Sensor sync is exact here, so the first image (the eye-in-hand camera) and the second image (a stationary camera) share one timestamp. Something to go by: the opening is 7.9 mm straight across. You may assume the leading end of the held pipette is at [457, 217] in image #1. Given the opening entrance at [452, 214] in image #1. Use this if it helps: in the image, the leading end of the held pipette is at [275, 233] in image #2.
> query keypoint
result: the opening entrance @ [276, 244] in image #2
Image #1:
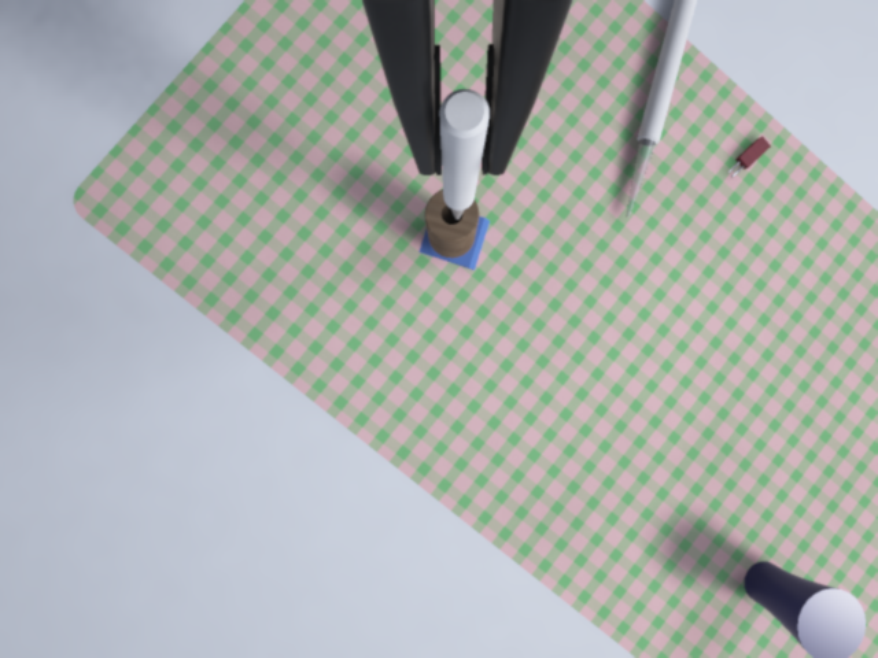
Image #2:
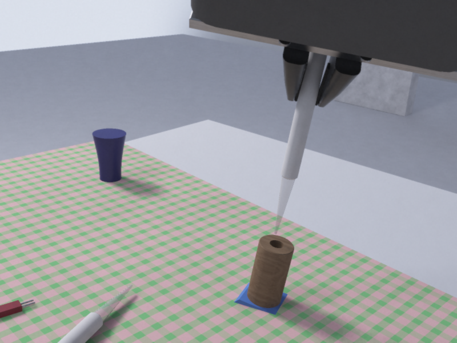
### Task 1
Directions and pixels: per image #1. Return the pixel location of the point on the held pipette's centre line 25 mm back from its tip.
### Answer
[458, 202]

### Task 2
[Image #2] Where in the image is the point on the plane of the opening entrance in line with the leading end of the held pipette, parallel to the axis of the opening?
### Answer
[273, 241]

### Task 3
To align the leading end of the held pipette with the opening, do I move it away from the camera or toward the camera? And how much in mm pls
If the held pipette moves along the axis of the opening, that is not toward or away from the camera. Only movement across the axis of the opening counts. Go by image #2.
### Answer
2.3 mm toward

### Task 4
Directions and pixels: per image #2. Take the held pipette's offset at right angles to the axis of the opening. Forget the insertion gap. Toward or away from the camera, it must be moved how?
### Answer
Toward the camera

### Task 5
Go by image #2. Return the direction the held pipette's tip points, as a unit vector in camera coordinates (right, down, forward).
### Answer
[-0.17, 0.91, 0.37]

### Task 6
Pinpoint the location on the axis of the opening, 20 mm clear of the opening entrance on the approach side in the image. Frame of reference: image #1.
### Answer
[452, 199]

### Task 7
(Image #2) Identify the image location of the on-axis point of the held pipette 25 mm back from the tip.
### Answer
[285, 192]

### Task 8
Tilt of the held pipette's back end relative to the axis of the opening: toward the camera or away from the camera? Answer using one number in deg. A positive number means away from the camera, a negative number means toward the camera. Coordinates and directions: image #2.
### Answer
3

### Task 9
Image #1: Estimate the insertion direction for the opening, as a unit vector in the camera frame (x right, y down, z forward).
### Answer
[0.02, 0.05, 1.00]

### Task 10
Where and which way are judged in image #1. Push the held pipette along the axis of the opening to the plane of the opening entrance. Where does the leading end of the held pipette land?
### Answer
[457, 220]

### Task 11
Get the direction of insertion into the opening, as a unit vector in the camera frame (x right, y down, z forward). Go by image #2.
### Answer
[-0.17, 0.90, 0.41]

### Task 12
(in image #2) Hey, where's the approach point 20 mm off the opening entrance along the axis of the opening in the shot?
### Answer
[284, 212]

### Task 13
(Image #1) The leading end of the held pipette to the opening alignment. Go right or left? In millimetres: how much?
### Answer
1.9 mm left
